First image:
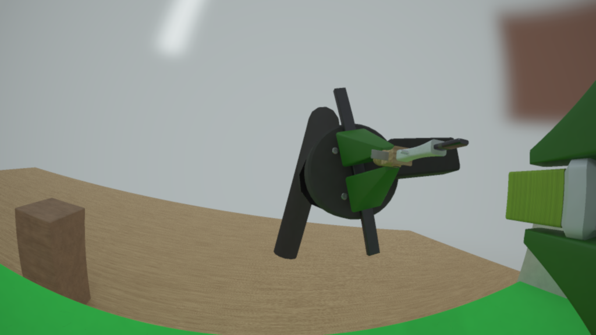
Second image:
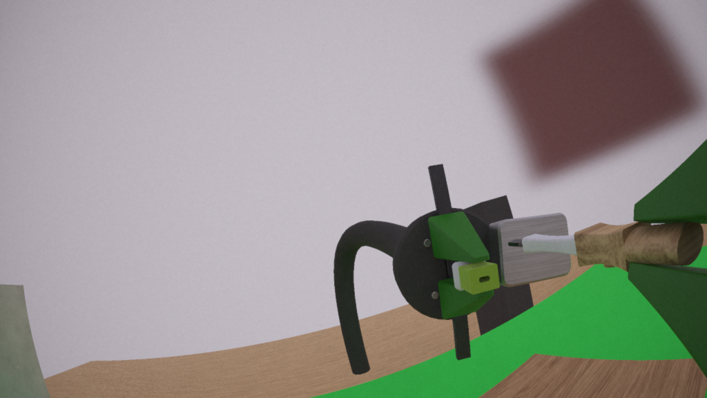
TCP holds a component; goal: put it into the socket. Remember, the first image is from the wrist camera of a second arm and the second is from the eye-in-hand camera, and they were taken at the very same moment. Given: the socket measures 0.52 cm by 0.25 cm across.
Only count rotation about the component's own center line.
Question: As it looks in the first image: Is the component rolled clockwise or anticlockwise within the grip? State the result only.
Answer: Clockwise

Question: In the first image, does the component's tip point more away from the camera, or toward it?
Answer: Toward

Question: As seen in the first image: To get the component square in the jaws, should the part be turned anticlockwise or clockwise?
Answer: Anticlockwise
